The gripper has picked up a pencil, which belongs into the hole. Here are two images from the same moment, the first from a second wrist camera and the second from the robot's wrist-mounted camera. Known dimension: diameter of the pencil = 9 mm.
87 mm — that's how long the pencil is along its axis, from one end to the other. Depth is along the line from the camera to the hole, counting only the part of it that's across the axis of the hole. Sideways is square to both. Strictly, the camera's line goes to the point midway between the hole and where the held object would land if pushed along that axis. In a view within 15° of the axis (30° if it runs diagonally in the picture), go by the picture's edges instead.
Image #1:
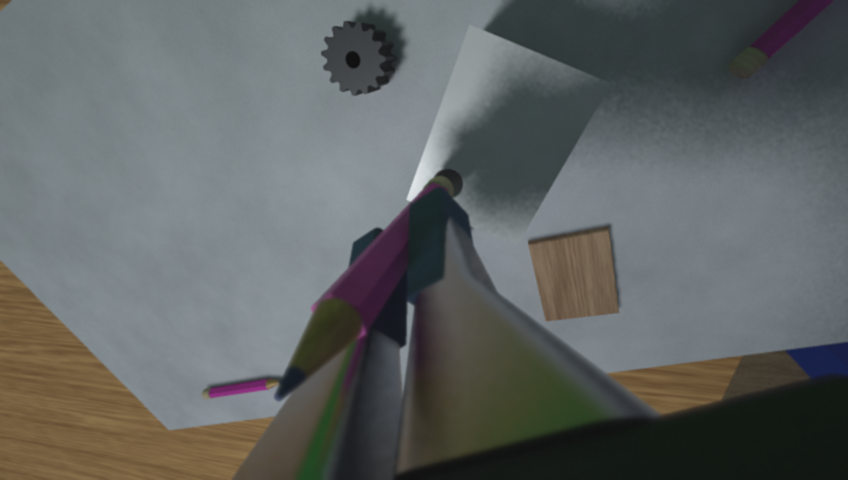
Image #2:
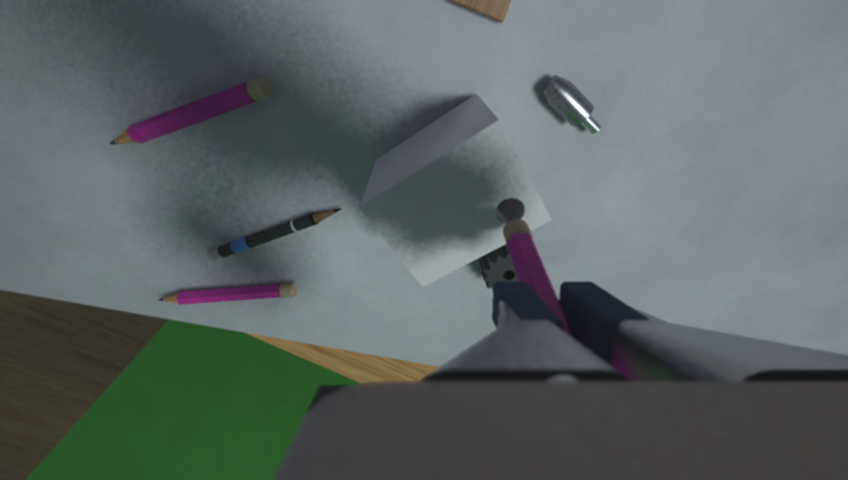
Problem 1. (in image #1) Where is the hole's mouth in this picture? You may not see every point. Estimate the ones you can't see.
[447, 184]

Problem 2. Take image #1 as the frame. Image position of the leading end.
[440, 188]

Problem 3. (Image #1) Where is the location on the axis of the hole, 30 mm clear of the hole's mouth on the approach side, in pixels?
[433, 219]

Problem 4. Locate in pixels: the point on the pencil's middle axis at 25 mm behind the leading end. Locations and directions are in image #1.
[421, 214]

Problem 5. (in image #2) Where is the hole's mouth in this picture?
[510, 211]

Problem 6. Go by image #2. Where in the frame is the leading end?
[515, 228]

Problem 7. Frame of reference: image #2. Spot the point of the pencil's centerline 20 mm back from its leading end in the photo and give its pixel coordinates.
[528, 264]

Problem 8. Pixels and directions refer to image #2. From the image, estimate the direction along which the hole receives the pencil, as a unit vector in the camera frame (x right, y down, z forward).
[0.00, -0.50, 0.87]

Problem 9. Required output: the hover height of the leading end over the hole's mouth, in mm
9.6

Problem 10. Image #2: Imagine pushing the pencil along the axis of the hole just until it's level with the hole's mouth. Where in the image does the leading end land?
[509, 216]

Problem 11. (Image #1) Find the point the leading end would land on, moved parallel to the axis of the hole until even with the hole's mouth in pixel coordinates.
[444, 179]

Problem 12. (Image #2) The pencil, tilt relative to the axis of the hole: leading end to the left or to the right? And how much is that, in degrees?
3° right

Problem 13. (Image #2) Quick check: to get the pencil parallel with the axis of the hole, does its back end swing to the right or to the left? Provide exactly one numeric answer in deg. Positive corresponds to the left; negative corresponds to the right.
-3

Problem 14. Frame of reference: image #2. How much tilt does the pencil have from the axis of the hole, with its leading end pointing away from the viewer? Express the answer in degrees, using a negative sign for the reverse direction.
-5

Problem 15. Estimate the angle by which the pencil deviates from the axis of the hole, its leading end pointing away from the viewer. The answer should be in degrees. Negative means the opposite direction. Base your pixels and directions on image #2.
-5

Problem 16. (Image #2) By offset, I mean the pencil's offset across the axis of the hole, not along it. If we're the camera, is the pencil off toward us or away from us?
away from us

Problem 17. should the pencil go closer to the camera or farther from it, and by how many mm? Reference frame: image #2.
closer to the camera, 1.7 mm
